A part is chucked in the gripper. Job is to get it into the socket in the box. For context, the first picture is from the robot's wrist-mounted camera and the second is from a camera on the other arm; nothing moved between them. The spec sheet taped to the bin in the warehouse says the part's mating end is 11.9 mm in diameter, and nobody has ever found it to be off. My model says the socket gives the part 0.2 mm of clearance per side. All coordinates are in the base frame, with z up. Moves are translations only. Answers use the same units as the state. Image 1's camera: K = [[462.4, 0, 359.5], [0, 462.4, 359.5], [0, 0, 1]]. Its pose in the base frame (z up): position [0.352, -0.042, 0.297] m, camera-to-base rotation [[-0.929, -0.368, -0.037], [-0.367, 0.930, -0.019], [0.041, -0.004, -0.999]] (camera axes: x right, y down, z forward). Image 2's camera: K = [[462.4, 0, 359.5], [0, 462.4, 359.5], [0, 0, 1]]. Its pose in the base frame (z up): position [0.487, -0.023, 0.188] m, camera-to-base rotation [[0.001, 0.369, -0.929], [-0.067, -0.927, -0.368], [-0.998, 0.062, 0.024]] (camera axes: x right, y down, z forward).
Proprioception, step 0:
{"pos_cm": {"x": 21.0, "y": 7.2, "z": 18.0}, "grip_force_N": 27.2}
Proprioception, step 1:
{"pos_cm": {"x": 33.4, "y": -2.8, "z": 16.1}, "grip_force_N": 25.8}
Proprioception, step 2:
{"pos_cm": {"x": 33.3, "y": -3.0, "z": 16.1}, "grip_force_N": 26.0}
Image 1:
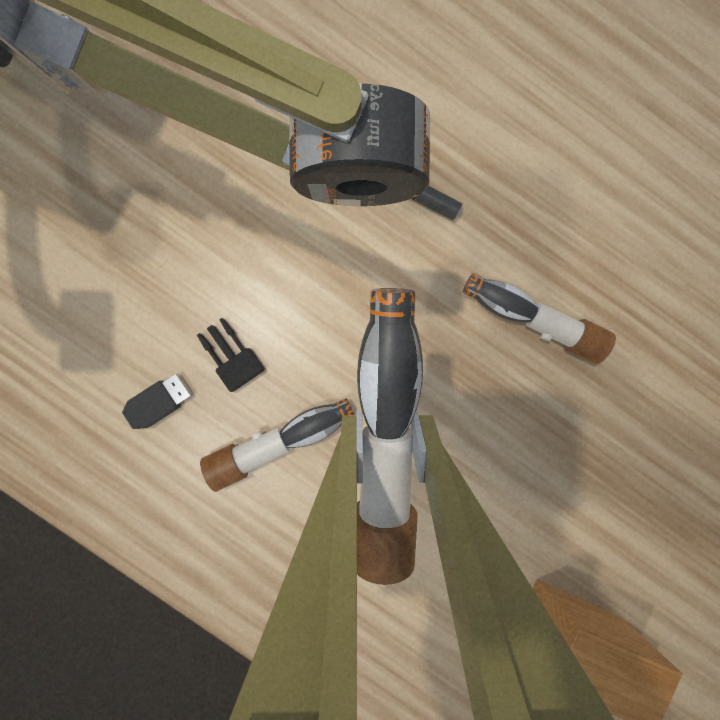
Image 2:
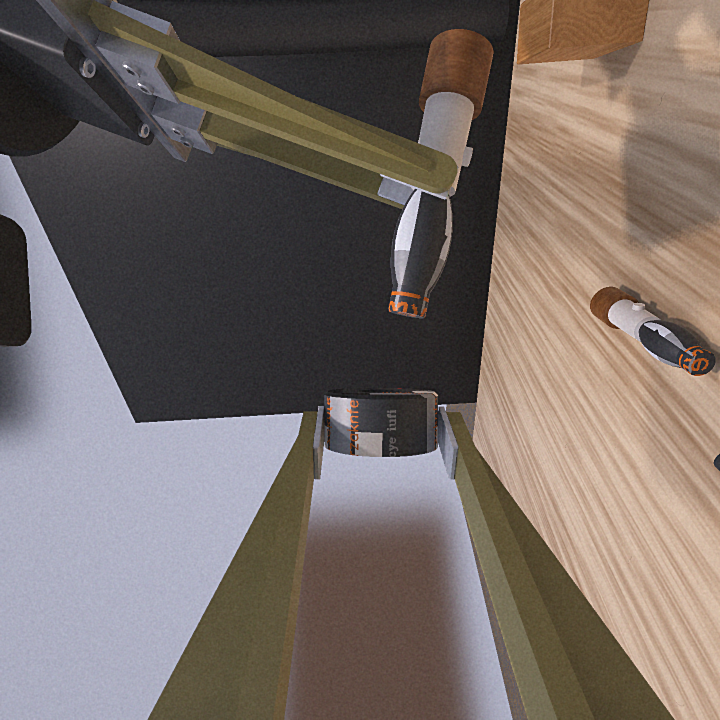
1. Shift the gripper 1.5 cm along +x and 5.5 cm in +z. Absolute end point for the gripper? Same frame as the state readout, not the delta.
{"x": 34.8, "y": -3.0, "z": 21.6}
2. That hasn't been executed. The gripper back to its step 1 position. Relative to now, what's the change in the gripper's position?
{"x": 0.1, "y": 0.2, "z": 0.0}
